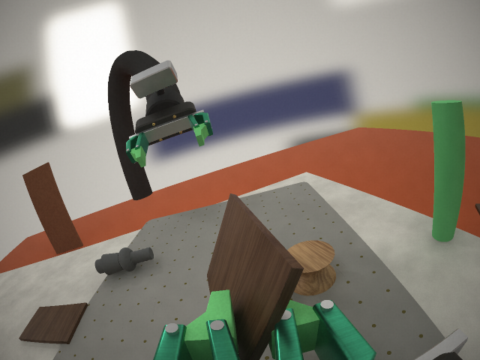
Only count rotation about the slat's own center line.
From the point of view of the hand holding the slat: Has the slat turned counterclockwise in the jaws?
no
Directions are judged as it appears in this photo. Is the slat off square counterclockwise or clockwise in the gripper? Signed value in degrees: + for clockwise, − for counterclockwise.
23
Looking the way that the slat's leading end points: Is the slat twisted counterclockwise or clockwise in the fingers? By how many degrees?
clockwise, 23°
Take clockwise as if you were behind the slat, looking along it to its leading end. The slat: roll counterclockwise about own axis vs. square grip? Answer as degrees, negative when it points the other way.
-23
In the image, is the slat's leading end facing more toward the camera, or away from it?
away
